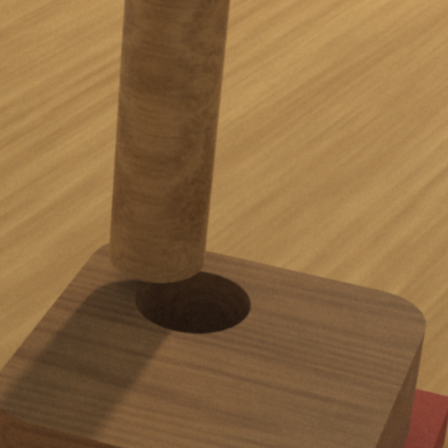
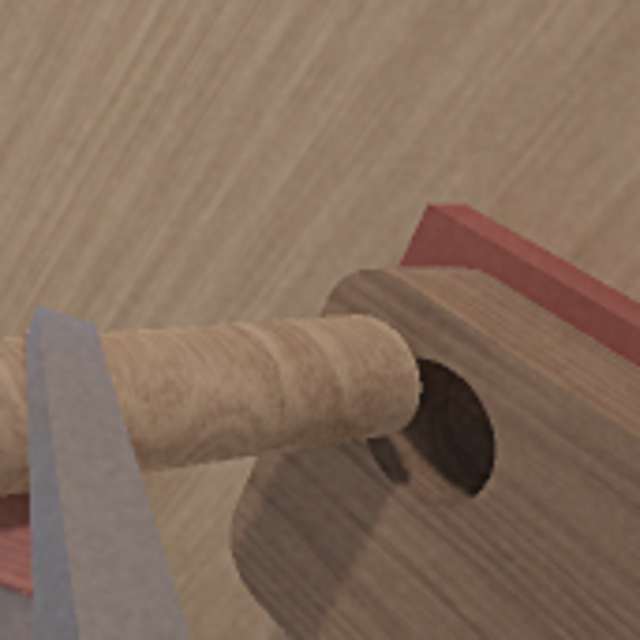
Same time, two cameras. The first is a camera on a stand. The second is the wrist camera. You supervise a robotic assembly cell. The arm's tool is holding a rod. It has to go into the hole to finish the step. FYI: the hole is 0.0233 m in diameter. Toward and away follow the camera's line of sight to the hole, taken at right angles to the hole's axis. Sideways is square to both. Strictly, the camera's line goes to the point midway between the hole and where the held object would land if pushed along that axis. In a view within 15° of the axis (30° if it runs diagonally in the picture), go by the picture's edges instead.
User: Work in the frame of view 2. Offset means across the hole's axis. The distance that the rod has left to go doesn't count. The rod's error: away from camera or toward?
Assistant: Away from the camera.
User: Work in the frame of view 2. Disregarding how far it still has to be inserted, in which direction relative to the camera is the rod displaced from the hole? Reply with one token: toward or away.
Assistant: away
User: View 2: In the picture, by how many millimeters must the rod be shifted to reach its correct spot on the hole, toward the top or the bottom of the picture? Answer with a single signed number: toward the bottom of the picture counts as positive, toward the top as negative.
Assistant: +10 mm
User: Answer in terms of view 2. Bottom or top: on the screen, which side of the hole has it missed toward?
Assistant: top
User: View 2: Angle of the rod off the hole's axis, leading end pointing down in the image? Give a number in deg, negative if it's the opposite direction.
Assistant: -1.0
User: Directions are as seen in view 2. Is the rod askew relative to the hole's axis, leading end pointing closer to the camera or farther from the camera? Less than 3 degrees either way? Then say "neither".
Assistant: neither
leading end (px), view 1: (156, 256)
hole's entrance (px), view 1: (192, 301)
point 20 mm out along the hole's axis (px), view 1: (199, 214)
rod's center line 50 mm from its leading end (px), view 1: (175, 29)
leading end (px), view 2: (365, 374)
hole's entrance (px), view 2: (425, 430)
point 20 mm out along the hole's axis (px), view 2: (344, 440)
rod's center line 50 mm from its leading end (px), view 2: (145, 399)
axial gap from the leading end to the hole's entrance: 6 mm
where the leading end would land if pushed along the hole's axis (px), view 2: (387, 372)
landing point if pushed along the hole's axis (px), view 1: (155, 280)
